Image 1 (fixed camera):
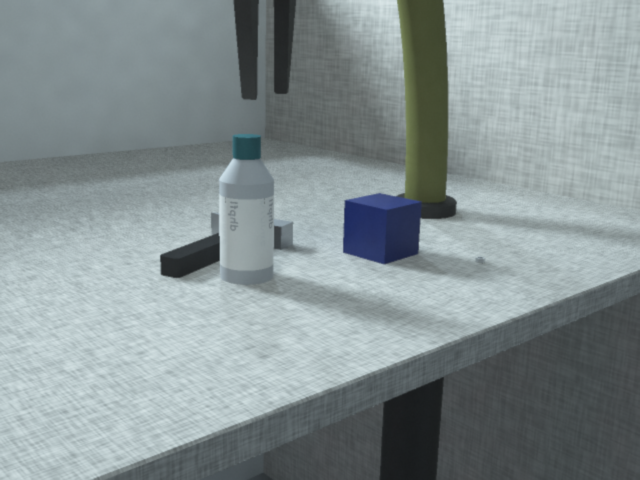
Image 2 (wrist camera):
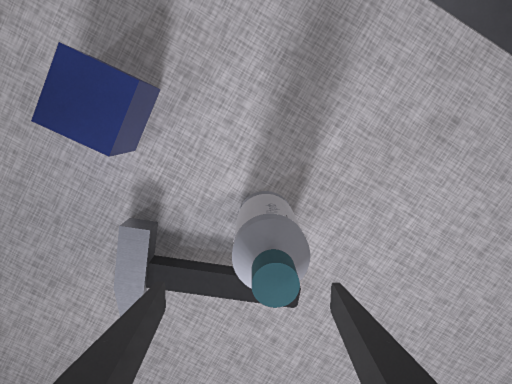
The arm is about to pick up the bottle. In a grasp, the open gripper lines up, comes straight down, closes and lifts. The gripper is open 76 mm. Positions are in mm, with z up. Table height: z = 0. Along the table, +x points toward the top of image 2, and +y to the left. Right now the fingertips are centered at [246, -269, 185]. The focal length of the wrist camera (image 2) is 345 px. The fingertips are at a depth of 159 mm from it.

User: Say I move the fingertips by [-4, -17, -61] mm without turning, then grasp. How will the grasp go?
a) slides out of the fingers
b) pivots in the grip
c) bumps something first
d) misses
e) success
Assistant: e

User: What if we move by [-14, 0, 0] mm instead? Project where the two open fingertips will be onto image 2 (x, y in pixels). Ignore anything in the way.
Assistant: [167, 322] and [329, 323]

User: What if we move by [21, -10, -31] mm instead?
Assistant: [196, 229] and [337, 230]
